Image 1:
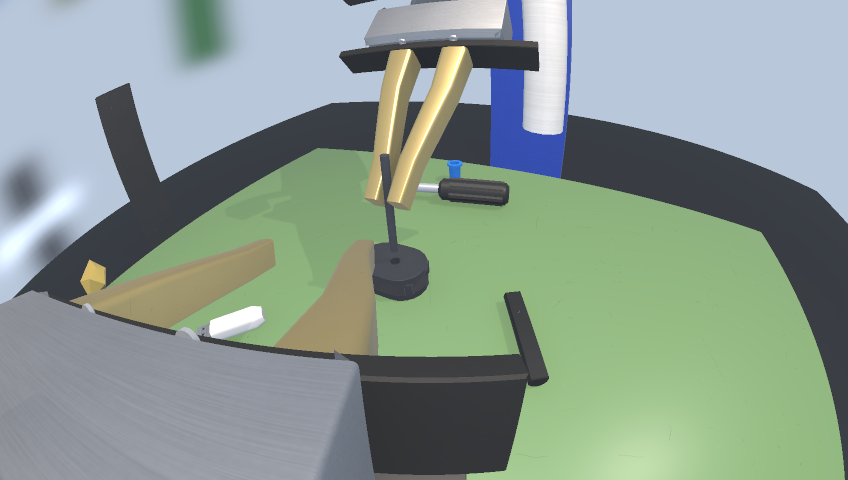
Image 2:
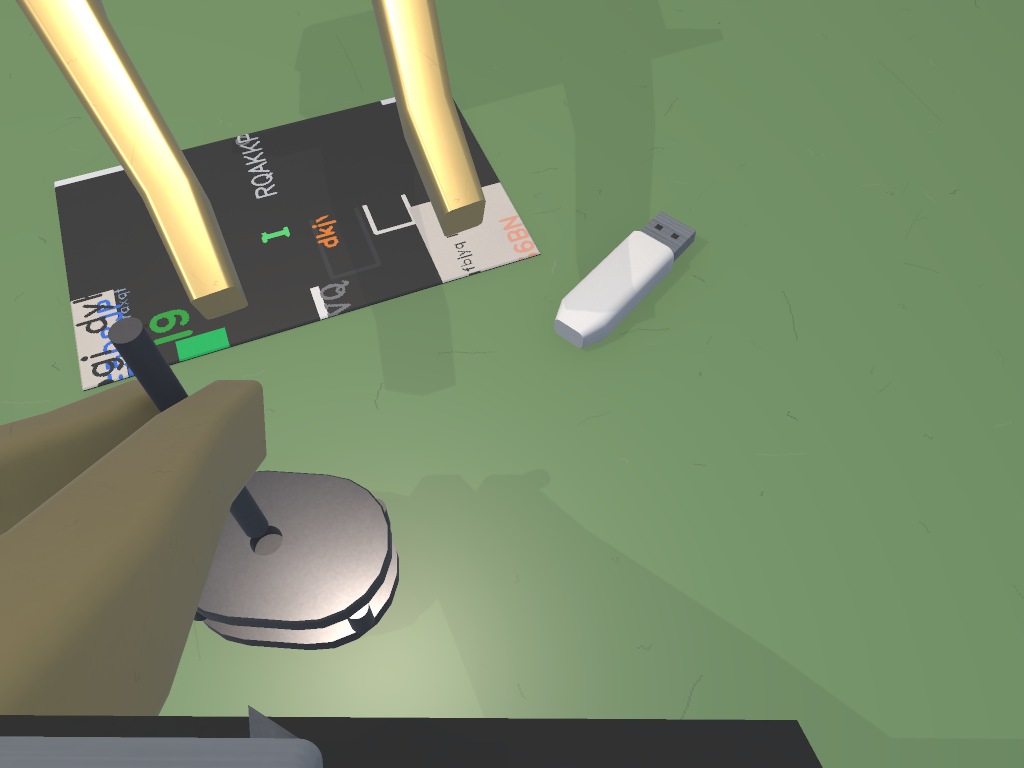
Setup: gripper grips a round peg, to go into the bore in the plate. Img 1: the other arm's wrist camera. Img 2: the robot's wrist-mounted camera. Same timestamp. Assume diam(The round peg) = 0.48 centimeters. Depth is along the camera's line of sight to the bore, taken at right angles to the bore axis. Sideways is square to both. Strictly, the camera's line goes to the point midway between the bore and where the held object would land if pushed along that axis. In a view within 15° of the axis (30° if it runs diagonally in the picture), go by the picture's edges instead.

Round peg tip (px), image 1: (394, 250)
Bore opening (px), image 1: (395, 261)
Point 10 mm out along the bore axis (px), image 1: (393, 247)
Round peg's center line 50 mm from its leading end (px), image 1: (386, 173)
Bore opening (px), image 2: (266, 540)
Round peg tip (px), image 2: (256, 526)
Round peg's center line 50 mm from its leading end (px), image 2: (154, 374)
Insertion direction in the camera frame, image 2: [0.00, 0.57, 0.82]
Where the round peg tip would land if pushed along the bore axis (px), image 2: (266, 543)
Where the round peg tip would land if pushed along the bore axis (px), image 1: (395, 260)

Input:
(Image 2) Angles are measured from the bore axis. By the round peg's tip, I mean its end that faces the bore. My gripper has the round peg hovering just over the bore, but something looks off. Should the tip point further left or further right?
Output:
Further left.

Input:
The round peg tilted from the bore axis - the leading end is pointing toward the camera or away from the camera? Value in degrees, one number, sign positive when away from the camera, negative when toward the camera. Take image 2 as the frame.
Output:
-3

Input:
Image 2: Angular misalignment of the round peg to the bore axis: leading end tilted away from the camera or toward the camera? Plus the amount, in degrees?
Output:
Toward, 3 deg

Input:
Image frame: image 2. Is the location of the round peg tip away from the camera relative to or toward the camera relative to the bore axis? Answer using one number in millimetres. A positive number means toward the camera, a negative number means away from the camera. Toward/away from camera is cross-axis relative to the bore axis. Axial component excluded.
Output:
1

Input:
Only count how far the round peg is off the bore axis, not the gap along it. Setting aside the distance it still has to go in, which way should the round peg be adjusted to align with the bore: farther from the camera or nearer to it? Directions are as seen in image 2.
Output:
Farther

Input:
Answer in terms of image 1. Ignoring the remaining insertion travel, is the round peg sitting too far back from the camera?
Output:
Yes.

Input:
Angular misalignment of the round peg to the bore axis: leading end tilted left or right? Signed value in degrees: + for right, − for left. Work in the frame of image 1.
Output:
-2
